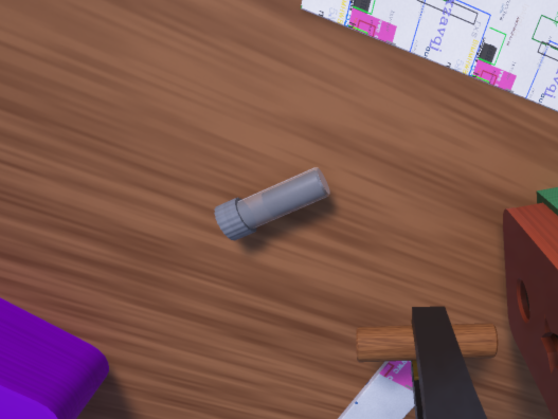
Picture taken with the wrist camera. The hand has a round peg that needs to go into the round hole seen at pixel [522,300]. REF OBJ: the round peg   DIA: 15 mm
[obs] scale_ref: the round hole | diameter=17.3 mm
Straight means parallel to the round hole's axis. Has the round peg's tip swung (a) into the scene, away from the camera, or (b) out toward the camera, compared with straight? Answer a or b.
a
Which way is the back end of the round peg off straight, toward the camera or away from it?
Toward the camera, by 6°.
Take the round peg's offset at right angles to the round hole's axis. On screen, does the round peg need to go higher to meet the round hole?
Yes
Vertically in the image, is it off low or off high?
Low
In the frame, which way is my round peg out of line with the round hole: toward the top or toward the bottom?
bottom
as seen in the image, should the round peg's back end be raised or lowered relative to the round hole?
it should be lowered.
